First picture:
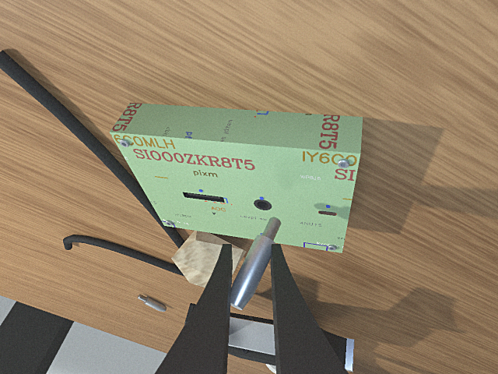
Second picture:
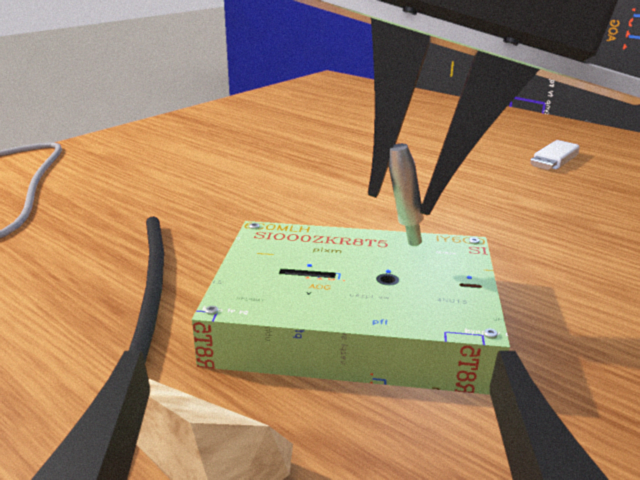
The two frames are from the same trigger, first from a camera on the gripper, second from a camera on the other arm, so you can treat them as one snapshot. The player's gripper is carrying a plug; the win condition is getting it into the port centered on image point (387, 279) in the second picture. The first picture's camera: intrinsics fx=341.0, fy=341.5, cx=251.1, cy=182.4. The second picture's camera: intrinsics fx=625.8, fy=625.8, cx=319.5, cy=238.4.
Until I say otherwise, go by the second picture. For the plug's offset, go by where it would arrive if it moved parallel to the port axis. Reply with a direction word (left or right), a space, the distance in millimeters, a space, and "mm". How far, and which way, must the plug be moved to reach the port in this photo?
left 9.3 mm
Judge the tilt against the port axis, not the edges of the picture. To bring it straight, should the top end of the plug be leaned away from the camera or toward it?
Lean it 5.3 degrees away from the camera.
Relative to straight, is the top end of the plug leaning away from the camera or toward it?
It leans 5.3 degrees toward the camera.
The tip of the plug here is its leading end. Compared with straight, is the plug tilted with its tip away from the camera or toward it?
It's tilted with its tip away from the camera.
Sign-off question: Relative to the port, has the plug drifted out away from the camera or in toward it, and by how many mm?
Out away from the camera, 7.9 mm
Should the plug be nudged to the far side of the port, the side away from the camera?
No
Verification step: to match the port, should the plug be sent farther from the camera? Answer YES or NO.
NO
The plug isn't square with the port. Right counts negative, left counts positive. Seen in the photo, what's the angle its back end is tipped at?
12.5°
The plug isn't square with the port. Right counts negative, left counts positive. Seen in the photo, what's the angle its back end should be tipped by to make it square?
-12.5°
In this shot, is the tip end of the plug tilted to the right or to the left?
It's tilted to the right.
